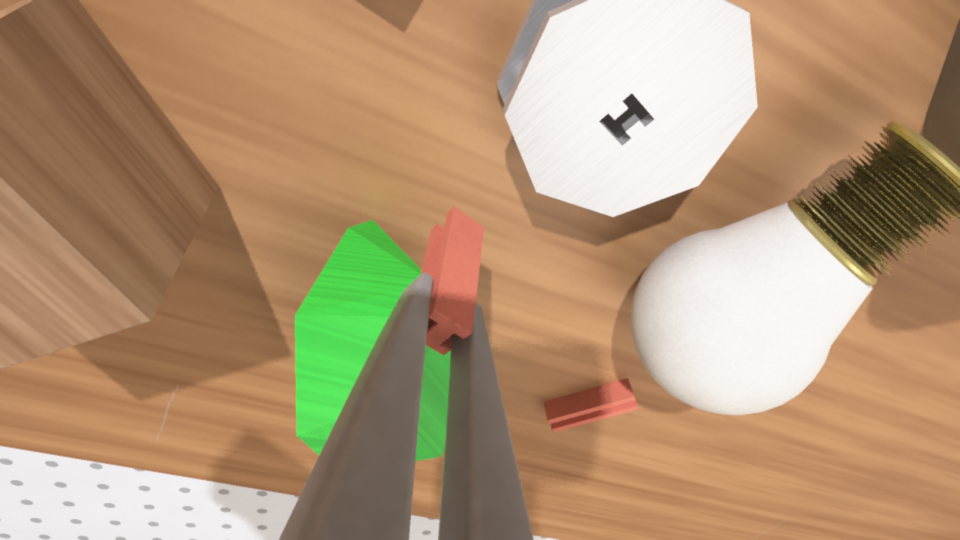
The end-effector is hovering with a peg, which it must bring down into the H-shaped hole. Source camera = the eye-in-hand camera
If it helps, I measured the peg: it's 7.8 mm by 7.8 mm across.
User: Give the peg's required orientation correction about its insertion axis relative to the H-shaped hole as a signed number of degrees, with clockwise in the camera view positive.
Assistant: 6°
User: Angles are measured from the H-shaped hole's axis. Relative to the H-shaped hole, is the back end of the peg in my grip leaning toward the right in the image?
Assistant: No
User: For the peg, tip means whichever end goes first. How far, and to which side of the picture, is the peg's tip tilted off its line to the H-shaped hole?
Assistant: 8° to the right
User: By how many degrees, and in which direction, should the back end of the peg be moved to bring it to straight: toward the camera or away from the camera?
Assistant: 3°, away from the camera
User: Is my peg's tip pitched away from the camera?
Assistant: Yes.
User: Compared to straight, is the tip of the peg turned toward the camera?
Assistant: No
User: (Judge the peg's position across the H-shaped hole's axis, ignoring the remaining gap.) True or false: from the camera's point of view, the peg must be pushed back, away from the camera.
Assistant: False
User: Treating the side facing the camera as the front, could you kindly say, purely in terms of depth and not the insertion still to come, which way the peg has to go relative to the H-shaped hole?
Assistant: Toward the front
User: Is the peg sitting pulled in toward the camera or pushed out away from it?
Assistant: Pushed out away from the camera, 6.6 mm.
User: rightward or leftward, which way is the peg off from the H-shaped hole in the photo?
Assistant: leftward
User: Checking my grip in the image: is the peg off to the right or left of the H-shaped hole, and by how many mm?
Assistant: Left, 38.6 mm
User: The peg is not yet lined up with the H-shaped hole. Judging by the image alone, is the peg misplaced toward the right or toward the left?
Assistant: Toward the left
